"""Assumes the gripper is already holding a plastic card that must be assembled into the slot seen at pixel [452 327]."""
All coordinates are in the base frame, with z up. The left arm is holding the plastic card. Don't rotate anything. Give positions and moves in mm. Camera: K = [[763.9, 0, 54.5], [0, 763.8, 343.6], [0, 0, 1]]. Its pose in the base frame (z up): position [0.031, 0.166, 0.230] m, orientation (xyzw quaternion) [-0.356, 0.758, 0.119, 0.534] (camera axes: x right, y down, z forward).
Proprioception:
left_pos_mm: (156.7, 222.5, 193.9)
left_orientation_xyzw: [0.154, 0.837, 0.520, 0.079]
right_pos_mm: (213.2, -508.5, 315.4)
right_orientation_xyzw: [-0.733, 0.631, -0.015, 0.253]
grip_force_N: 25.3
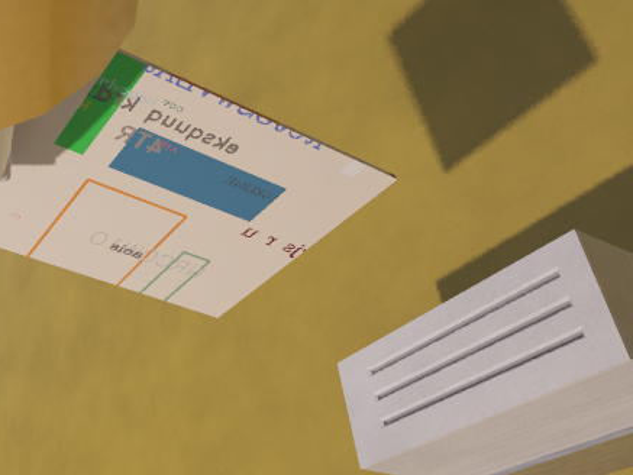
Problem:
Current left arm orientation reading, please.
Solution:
[0.154, 0.837, 0.520, 0.079]

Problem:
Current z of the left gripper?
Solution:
193.9 mm
